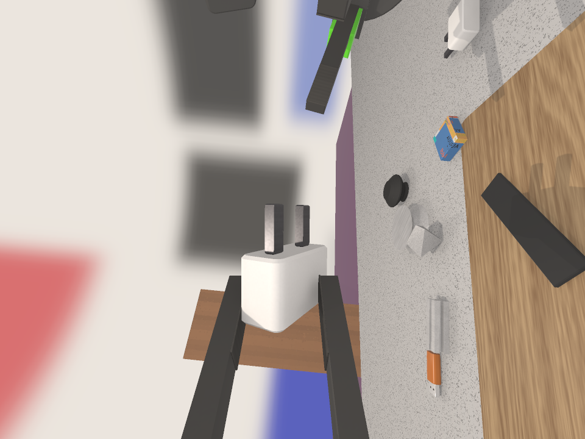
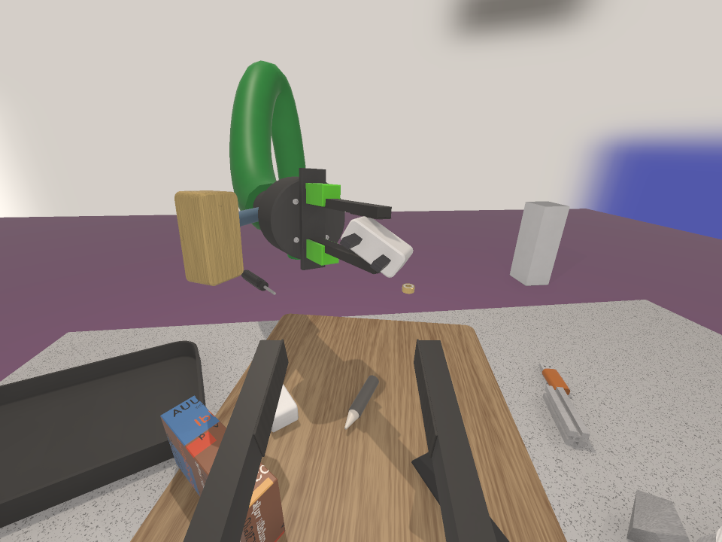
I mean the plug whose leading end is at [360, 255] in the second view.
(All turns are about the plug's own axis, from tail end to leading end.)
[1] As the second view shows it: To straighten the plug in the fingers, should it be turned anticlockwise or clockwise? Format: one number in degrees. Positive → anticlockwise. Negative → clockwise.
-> +30

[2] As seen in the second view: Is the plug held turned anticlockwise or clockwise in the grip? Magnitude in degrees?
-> Clockwise, 30 degrees

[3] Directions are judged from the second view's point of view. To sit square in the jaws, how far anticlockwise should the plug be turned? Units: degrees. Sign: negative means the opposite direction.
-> +30

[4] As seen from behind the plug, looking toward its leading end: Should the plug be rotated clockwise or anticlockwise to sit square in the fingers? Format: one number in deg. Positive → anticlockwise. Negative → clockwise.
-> -30
